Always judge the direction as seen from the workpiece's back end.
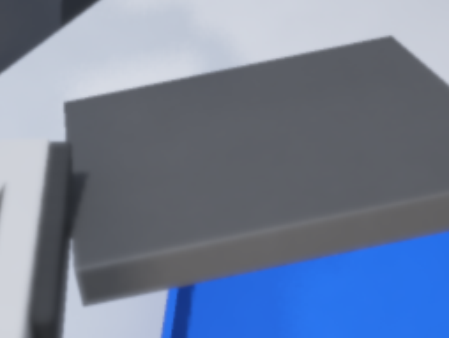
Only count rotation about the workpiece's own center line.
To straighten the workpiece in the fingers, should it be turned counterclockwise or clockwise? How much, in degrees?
Clockwise, 10°
